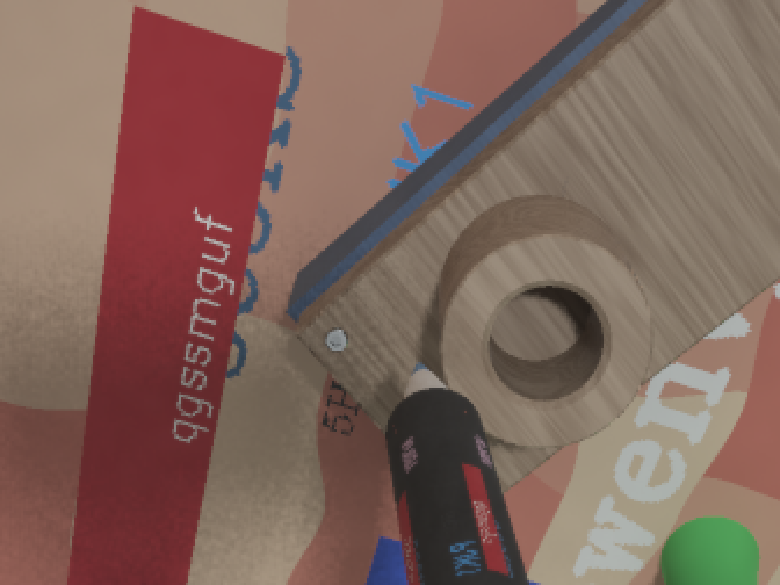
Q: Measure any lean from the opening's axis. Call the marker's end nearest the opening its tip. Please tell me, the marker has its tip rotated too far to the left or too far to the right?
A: Too far to the left.

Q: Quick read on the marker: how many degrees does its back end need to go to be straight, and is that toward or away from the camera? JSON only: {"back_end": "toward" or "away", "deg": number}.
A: {"back_end": "toward", "deg": 4}

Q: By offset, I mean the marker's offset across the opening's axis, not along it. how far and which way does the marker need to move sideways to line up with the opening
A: 20.5 mm right

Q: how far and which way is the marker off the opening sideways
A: 20.5 mm left

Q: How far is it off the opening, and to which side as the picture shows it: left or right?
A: 20.5 mm to the left
